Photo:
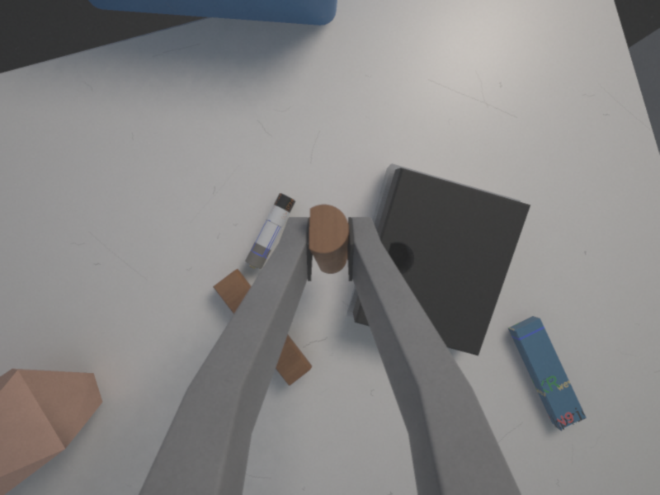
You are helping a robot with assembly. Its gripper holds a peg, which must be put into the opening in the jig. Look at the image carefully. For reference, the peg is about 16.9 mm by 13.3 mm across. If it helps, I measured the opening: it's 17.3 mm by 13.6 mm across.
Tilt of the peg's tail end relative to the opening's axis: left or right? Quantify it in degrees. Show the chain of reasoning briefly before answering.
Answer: Tip at x=330, y=257
50 mm back along its center line: x=326, y=238
If it were straight, that would be at x=330, y=278
The difference has a component of 4.6 px left
At about 2.6 px/mm, that's 4.6 / 2.6 = 1.8 mm
Its tail end leans asin(1.8 / 50) = 2° that way, so its tip points right
Final answer: 2 degrees left
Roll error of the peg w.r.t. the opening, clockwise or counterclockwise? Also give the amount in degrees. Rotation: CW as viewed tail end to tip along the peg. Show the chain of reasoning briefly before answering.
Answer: Across its tip, its midline runs from x=317, y=257 to x=343, y=257
Matched to the opening, that would run from x=318, y=253 to x=343, y=260
So it's rolled about 16° counterclockwise
Final answer: 16 degrees counterclockwise
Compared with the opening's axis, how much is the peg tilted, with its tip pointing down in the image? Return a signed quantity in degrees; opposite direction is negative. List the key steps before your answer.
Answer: Tip at x=330, y=257
50 mm back along its center line: x=326, y=238
If it were straight, that would be at x=330, y=278
The difference has a component of 38.5 px up in the image
At about 2.56 px/mm, that's 38.5 / 2.56 = 15.0 mm
Its tail end leans asin(15.0 / 50) = 17° that way, so its tip points down in the image
Final answer: 17
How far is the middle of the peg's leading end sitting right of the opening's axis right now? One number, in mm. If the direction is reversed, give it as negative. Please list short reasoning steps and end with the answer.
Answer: Tip at x=330, y=257, opening at x=396, y=259
Gap along the axis ≈ 4.1 mm
Pushed straight in, it lands at x=330, y=256
Its miss has a component of 65.9 px left
Scale that way ≈ 1.93 px/mm
Offset = 65.9 / 1.93 = 34.1 mm
Final answer: -34.1
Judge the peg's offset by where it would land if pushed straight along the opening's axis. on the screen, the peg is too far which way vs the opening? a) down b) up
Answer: b
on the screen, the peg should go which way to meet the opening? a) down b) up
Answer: a
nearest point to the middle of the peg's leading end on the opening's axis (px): x=397, y=260
